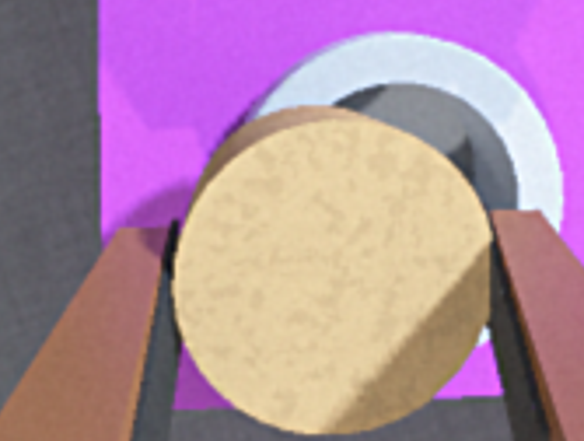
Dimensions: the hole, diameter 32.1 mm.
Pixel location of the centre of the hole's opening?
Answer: (399, 206)
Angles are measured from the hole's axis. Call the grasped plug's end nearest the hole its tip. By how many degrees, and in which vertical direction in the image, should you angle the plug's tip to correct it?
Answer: 3° down
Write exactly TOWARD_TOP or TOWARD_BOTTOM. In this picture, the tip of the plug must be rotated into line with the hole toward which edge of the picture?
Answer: TOWARD_BOTTOM
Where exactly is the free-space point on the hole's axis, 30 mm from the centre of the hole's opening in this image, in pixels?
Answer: (456, 261)
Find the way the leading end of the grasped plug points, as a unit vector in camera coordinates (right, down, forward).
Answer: [-0.14, -0.15, 0.98]
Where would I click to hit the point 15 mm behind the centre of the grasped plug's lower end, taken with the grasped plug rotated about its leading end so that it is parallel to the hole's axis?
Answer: (328, 253)
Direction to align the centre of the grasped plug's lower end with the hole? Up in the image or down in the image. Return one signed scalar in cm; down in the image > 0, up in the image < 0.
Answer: 0.0
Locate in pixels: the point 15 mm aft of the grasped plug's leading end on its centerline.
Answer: (327, 259)
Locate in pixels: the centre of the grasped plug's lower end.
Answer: (310, 224)
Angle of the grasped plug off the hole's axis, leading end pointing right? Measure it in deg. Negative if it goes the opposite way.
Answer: 0
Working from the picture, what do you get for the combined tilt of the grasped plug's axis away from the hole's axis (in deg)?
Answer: 3
